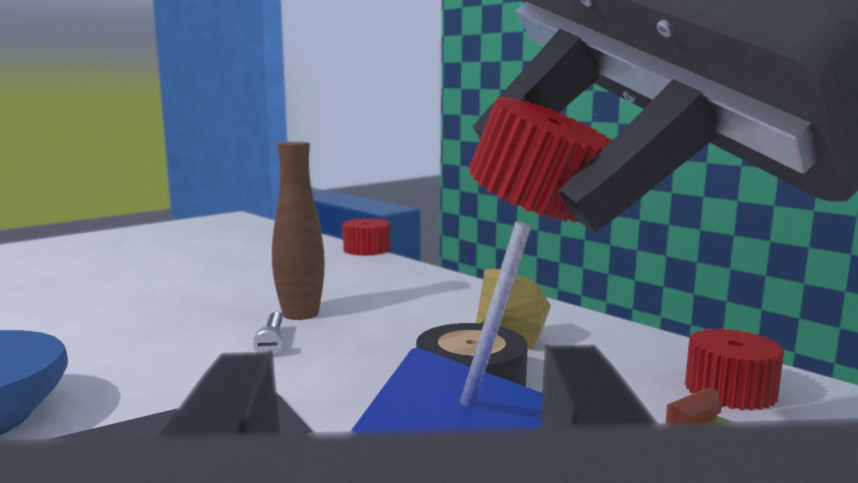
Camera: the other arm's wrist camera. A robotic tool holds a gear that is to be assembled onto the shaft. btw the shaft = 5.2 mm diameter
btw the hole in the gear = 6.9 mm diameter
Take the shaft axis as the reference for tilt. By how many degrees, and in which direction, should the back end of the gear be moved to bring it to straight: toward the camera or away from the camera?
5.1°, away from the camera
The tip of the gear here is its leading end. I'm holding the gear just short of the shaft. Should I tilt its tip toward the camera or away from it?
Toward the camera.
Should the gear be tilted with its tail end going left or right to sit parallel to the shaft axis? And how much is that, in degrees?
Left, 6.0°
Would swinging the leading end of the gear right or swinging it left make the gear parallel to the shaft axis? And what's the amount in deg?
Right, 6.0°
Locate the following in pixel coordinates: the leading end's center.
(527, 191)
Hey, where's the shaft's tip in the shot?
(523, 224)
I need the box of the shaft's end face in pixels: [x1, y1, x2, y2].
[515, 221, 531, 227]
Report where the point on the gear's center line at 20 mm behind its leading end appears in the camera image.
(552, 133)
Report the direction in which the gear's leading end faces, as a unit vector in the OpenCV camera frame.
[-0.33, 0.86, 0.38]
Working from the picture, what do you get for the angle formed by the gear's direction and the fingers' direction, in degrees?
33.1°
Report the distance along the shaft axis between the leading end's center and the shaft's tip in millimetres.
10.4 mm
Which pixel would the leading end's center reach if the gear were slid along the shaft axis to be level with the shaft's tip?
(518, 221)
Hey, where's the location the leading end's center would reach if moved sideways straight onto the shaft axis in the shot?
(532, 193)
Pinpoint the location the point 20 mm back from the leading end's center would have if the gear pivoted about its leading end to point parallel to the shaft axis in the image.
(546, 130)
